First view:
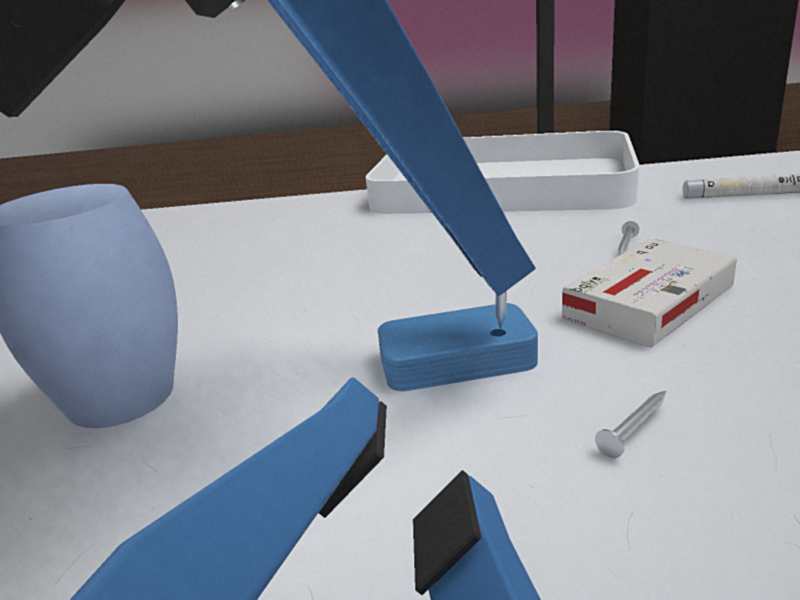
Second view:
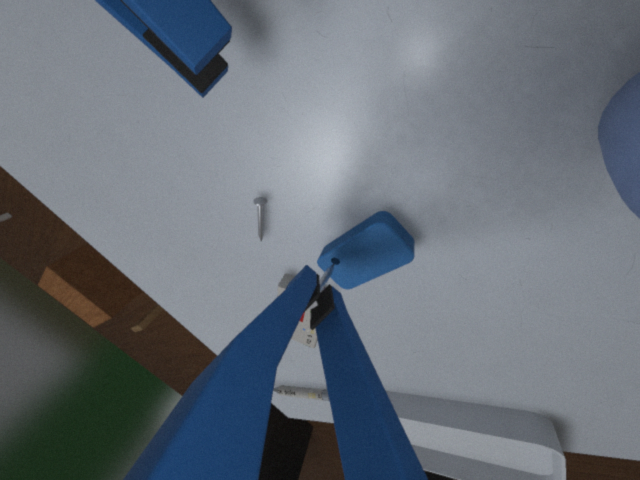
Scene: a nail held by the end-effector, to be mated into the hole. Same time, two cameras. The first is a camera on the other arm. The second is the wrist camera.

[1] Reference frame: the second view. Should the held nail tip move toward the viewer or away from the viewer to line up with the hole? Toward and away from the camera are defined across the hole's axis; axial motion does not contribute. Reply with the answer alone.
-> toward
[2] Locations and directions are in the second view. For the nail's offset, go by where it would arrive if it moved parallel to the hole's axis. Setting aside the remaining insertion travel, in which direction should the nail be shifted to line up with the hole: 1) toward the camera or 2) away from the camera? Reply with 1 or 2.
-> 1
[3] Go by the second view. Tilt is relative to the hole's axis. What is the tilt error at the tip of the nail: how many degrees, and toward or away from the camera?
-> 3° away from the camera
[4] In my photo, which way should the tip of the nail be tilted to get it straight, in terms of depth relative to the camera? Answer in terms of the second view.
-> Toward the camera
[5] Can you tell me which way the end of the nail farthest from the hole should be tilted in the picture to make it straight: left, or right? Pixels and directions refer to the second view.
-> Right
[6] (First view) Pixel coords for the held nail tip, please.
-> (500, 327)
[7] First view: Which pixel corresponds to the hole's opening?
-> (498, 332)
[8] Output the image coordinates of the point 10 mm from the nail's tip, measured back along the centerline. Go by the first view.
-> (500, 307)
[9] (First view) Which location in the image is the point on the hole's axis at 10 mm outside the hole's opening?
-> (497, 310)
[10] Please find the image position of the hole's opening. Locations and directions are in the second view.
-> (335, 261)
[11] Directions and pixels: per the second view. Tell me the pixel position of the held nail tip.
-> (334, 264)
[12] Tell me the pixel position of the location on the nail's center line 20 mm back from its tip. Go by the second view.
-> (322, 281)
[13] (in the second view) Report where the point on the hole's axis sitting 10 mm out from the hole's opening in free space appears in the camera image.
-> (331, 270)
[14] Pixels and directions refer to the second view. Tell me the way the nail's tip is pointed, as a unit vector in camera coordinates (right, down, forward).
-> [0.42, -0.45, 0.79]
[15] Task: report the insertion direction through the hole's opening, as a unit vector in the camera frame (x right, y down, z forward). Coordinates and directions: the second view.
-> [0.33, -0.55, 0.77]
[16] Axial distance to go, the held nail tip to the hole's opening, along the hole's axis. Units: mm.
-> 1.7 mm
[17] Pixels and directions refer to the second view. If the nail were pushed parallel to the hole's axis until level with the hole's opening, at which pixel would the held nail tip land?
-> (334, 262)
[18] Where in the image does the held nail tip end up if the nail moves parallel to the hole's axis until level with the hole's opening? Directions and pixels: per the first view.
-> (500, 331)
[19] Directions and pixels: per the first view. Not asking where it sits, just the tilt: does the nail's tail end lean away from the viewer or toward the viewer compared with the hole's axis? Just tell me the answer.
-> toward
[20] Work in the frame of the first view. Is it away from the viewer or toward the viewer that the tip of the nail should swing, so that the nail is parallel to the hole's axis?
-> toward
